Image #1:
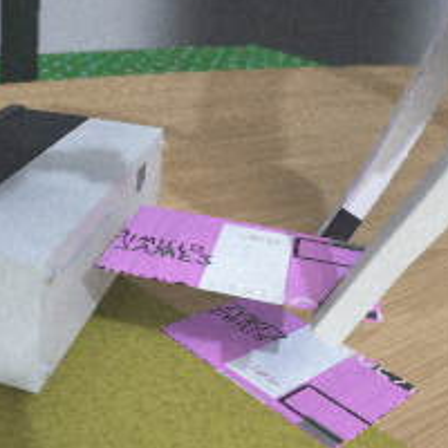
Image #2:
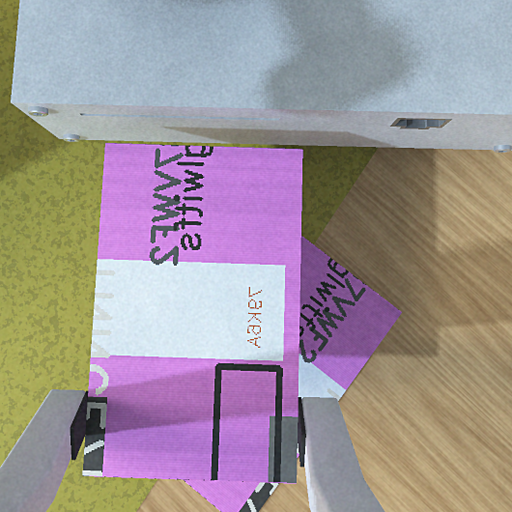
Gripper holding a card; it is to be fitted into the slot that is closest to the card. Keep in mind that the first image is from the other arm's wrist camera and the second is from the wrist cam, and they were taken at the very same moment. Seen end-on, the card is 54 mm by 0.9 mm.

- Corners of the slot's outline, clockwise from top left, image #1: (114, 206), (113, 212), (60, 277), (60, 271)
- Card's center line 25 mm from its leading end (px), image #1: (194, 246)
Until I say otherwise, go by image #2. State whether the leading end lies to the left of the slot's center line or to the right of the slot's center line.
Right
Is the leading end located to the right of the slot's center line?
Yes
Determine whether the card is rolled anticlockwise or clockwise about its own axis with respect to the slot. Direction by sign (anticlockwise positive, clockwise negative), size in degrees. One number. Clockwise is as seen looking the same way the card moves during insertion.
-1
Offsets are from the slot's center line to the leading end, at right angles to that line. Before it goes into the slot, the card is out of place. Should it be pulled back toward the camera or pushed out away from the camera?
Pushed out
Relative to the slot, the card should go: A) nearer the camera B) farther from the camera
B
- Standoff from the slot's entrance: 8.3 mm
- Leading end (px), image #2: (204, 146)
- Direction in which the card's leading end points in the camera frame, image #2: [0.03, -0.99, 0.16]
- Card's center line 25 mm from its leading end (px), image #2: (200, 237)
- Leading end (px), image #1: (120, 232)
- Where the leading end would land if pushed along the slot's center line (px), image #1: (96, 228)
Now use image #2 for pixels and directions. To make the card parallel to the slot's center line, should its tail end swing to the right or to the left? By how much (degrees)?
0°
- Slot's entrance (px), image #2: (179, 117)
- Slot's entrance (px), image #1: (90, 238)
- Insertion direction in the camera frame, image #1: [-0.94, -0.17, 0.30]
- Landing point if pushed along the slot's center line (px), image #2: (205, 116)
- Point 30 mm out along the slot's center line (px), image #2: (174, 224)
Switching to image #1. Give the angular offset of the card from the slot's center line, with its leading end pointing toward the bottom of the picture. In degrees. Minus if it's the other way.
0
